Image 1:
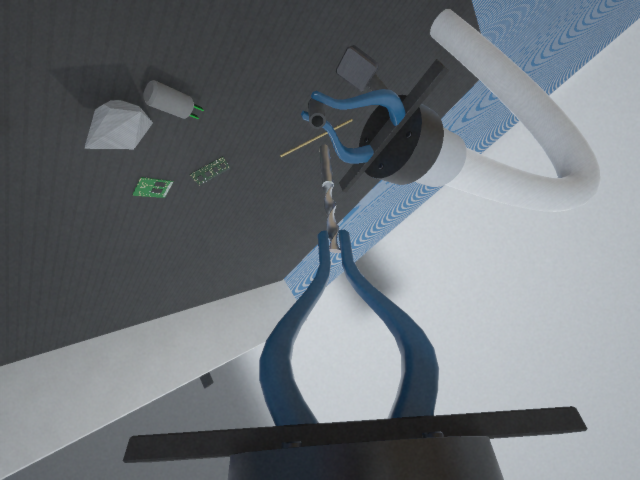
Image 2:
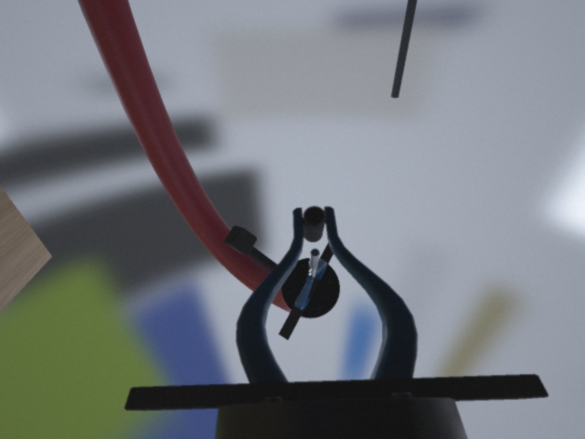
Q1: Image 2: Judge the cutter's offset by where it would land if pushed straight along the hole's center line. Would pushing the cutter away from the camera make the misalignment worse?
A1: No

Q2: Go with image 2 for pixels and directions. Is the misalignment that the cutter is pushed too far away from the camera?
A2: No

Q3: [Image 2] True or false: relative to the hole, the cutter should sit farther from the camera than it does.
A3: True

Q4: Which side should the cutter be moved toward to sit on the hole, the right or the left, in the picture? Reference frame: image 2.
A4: left

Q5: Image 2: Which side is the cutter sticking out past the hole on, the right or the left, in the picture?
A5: right

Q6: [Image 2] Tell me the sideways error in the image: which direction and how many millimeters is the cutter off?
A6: Right, 3 mm
